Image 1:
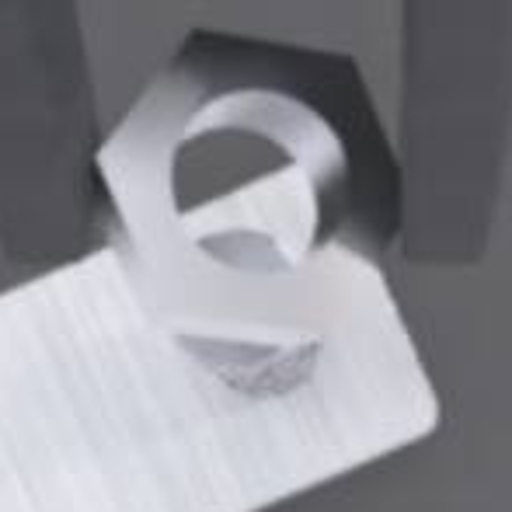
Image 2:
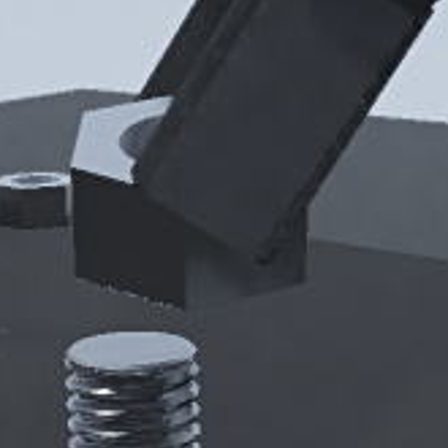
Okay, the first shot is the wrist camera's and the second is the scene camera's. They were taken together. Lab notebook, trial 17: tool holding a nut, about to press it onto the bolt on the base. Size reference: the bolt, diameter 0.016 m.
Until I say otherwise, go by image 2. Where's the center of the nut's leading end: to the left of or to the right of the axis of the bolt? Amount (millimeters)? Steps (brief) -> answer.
Leading end at x=192, y=251, bolt at x=131, y=347
Gap along the axis ≈ 11.4 mm
Pushed straight on, it lands at x=194, y=346
Its miss has a component of 63.8 px to the right
Scale that way ≈ 8.51 px/mm
Offset = 63.8 / 8.51 = 7.5 mm
Answer: Right, 7.5 mm
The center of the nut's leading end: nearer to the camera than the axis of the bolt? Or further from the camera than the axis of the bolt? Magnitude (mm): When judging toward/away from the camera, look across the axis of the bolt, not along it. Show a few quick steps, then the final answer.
Leading end at x=192, y=251, bolt at x=131, y=347
Gap along the axis ≈ 11.4 mm
Pushed straight on, it lands at x=194, y=346
Its miss has a component of 0.8 px nearer to the camera
Scale that way ≈ 2.3 px/mm
Offset = 0.8 / 2.3 = 0.3 mm
Answer: Nearer, 0.3 mm
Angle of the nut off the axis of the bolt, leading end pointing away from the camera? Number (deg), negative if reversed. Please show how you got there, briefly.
If it were straight, the nut would be seen about 77° from end-on
It's seen about 63° from end-on
Its tail end leans 77 - 63 = 14° nearer to the camera, so its leading end points further from the camera
Answer: 14
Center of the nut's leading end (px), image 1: x=234, y=209
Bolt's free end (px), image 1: x=236, y=299
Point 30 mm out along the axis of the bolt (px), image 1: x=211, y=258
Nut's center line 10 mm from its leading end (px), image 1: x=253, y=190
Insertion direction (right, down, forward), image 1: [0.00, -0.04, 1.00]
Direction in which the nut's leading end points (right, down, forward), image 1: [-0.25, -0.03, 0.97]
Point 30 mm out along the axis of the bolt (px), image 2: x=121, y=88
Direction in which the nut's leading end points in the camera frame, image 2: [0.00, 0.81, 0.59]
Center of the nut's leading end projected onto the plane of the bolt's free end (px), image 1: x=241, y=228
